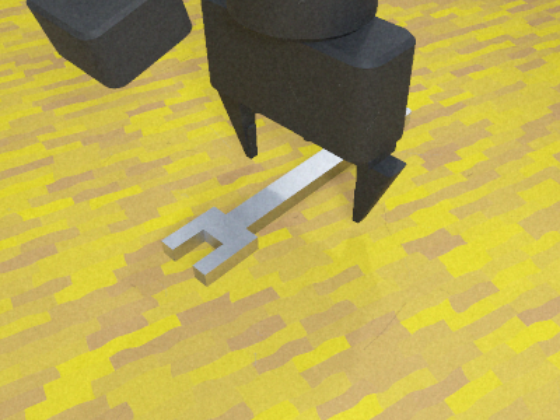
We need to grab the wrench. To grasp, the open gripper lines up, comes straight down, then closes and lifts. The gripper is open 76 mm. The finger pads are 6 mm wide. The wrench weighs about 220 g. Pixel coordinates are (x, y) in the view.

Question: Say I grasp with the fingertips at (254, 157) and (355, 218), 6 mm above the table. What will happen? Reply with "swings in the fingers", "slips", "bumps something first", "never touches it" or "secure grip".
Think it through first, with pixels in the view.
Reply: Way in: clear.
The fingers overlap it by 3 mm from their tips.
Width at the pads: 14 mm
Once gripped, the pads press on it head-on.
Weight: about 220 g
Center of mass: (298, 184), 2 mm horizontally from the middle of where it's gripped
The pads can hold that.
Answer: secure grip
